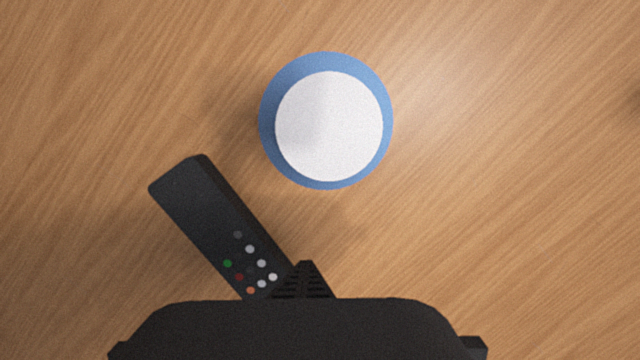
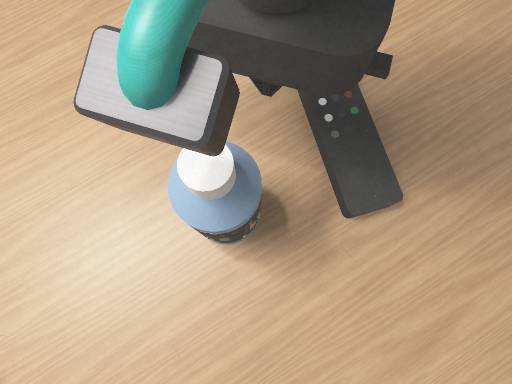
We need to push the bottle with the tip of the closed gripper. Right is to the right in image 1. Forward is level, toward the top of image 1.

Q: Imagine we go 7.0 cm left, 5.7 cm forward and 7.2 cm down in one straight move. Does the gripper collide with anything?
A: Yes.
